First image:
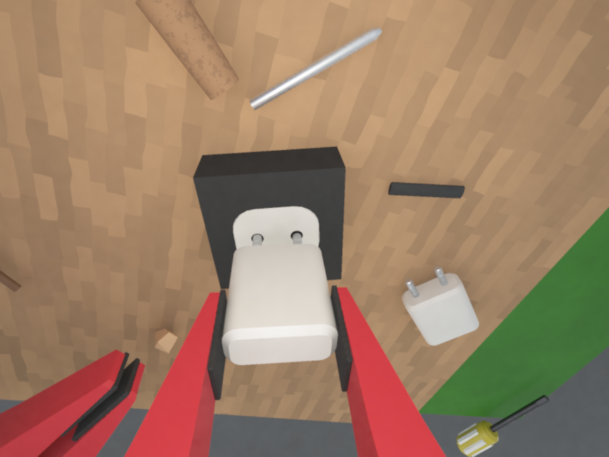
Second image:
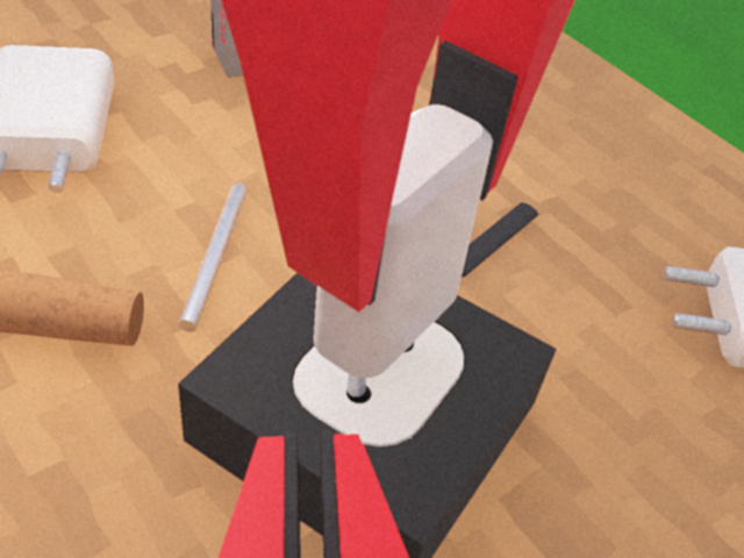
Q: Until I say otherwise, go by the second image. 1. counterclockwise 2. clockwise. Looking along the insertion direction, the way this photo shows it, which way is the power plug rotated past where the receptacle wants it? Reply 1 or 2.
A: 2

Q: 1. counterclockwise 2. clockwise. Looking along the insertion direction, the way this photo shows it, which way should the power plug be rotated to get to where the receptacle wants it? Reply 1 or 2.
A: 1
